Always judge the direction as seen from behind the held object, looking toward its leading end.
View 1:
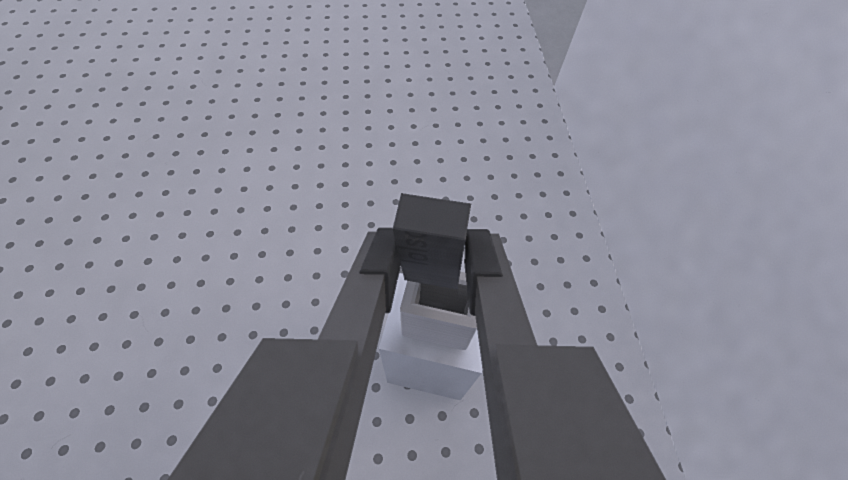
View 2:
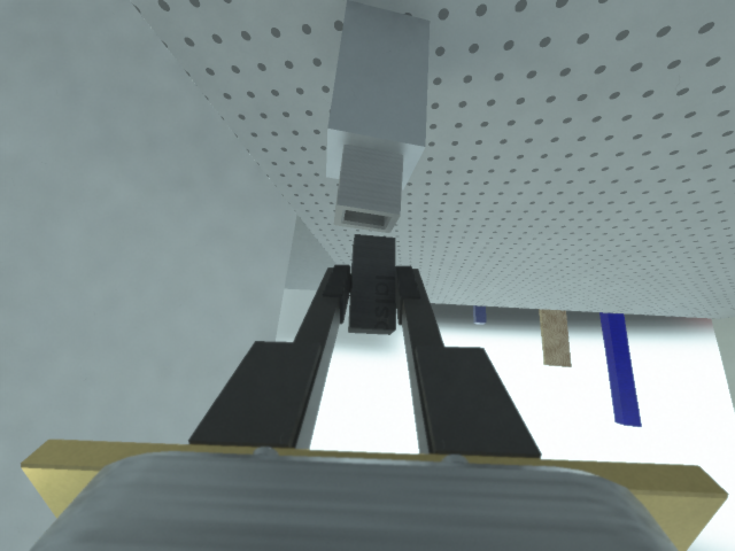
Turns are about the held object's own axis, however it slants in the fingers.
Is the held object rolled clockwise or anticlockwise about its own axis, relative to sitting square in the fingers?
clockwise

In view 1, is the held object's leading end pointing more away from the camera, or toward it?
away
